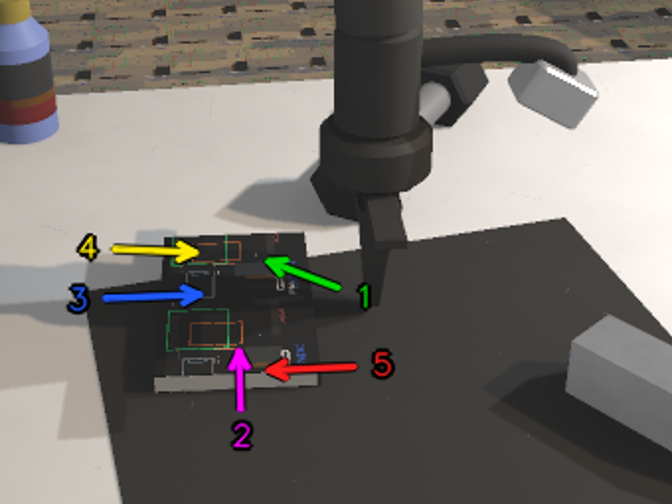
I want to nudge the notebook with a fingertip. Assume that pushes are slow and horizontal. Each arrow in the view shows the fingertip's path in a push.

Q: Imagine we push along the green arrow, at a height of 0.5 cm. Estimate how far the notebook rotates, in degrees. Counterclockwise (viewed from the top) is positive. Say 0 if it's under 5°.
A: 20
